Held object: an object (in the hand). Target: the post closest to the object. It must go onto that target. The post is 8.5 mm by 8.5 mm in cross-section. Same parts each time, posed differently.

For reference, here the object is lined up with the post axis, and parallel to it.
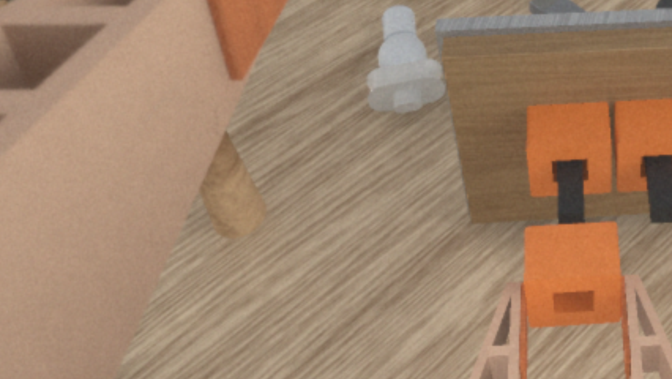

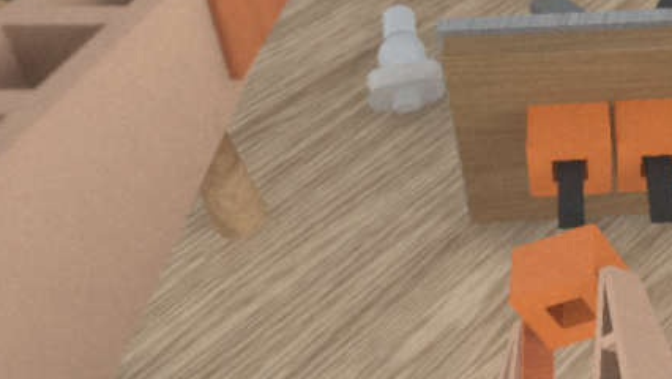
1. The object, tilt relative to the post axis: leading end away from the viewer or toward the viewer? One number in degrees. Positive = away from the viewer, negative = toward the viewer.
+6

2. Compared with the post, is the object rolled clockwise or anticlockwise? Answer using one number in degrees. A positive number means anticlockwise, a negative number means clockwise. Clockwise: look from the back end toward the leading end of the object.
+25

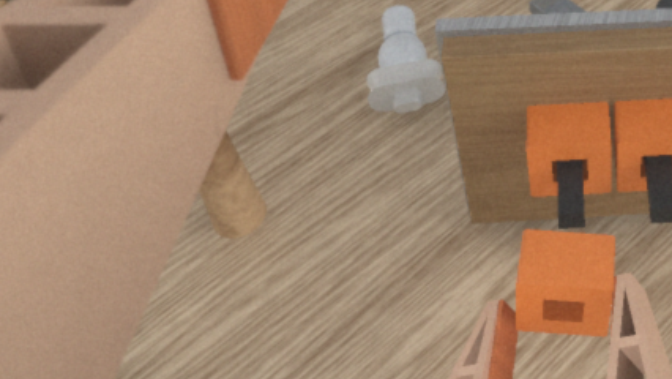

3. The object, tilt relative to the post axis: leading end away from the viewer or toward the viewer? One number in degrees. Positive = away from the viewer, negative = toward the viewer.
0

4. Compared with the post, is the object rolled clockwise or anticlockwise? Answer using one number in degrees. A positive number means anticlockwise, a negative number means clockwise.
-4

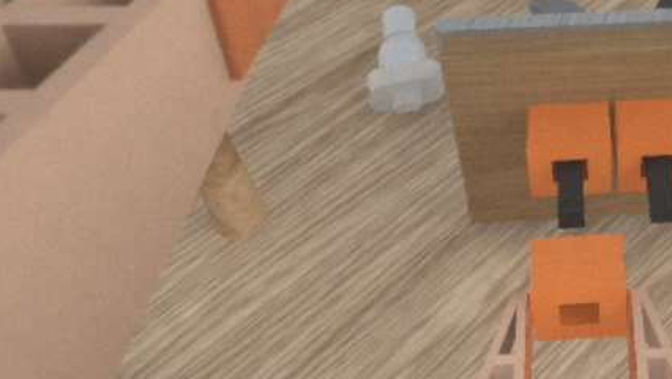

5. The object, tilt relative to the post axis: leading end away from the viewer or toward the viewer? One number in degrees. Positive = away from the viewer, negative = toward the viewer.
+2

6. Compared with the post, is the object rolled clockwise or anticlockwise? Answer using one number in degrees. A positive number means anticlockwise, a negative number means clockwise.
+1
